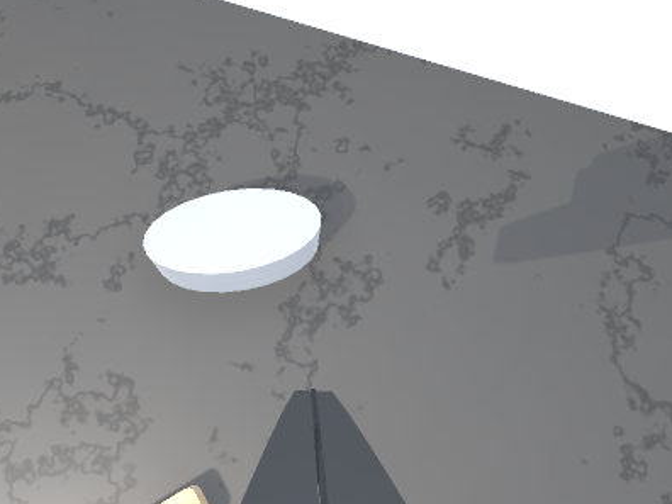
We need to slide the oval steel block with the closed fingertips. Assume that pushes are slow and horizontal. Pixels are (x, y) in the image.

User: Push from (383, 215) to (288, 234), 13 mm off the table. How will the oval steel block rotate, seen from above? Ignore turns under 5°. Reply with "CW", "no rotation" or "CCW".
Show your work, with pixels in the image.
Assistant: In the image, it goes mostly left.
The center of mass is at (236, 242).
The push's line passes through the center of mass.
Pushing left, through the center of mass, slides it with almost no turn.
Answer: no rotation
